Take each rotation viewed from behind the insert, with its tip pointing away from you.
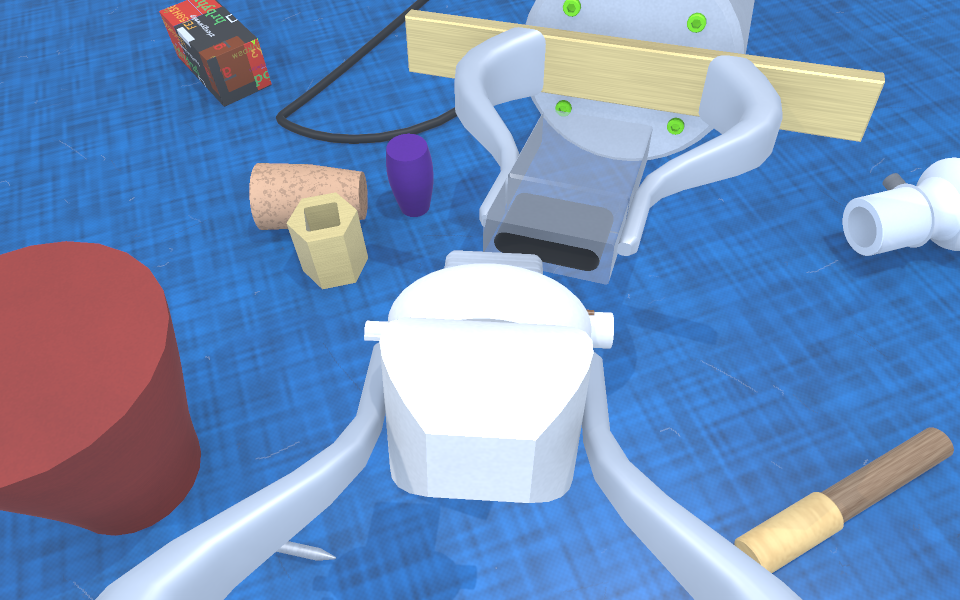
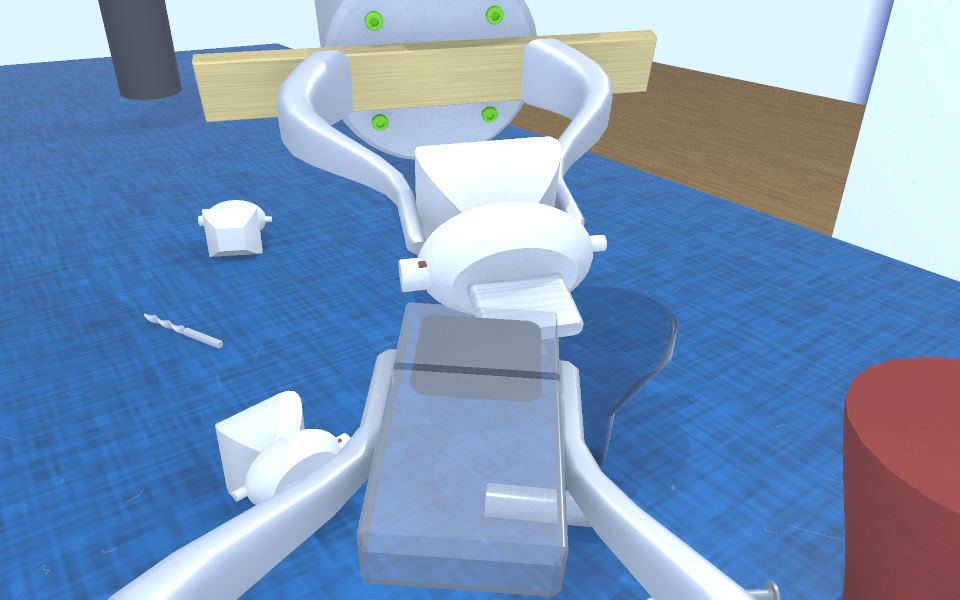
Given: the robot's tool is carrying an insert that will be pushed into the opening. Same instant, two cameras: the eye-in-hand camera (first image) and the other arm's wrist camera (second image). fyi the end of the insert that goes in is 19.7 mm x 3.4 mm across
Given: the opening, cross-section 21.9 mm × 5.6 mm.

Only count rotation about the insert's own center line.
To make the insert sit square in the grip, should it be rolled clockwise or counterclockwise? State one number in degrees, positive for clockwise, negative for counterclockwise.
0

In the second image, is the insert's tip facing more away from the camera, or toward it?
Toward

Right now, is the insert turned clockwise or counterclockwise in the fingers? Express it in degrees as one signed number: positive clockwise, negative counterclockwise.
0
